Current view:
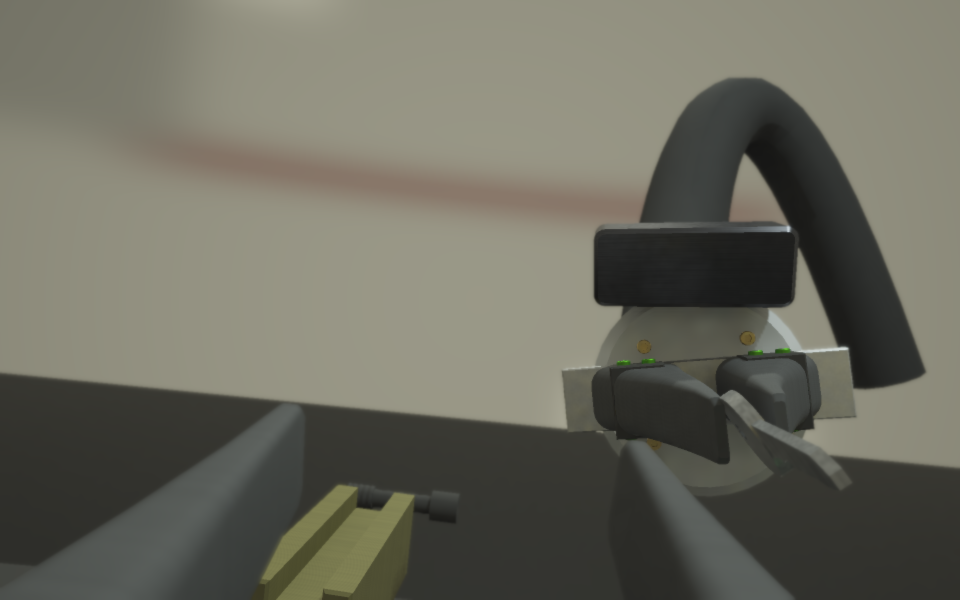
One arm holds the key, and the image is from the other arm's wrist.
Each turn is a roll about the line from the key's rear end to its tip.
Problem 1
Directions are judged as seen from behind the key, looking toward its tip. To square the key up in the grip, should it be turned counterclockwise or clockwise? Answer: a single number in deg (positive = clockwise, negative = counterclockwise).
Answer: -29
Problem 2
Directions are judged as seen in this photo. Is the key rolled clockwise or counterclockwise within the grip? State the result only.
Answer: counterclockwise
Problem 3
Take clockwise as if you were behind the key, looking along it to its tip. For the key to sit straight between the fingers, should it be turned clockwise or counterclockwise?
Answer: counterclockwise
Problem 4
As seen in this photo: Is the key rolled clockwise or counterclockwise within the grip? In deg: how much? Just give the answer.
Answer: counterclockwise, 29°
